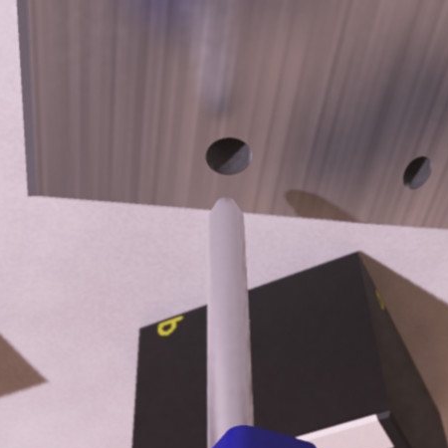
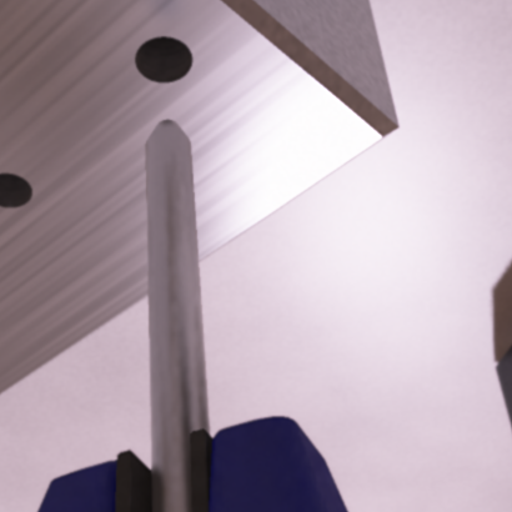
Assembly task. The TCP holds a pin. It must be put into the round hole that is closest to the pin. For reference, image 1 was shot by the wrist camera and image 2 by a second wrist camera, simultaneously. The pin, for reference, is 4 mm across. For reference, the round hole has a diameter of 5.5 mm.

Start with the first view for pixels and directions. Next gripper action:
Move the pin 1 mm right. Then slide it straight in.
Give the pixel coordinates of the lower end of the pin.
(225, 204)
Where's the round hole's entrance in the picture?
(228, 156)
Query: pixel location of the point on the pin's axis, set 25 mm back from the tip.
(230, 389)
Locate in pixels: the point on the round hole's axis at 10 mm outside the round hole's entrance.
(231, 211)
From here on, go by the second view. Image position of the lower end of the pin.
(167, 128)
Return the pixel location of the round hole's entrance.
(163, 60)
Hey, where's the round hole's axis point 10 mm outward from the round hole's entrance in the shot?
(163, 129)
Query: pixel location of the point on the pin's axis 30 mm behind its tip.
(179, 411)
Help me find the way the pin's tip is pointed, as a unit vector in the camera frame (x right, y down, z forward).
[-0.03, -0.71, 0.70]
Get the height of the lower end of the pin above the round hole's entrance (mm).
9 mm
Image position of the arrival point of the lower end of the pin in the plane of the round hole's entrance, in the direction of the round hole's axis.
(167, 65)
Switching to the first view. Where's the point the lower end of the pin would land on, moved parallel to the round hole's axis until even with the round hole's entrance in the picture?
(223, 155)
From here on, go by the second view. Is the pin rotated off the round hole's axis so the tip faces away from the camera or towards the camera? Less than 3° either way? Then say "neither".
neither
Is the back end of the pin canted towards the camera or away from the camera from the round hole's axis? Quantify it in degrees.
Towards, 1°
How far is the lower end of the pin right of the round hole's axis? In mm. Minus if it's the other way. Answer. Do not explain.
0
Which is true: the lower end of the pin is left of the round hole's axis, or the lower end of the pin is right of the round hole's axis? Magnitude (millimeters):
0 mm
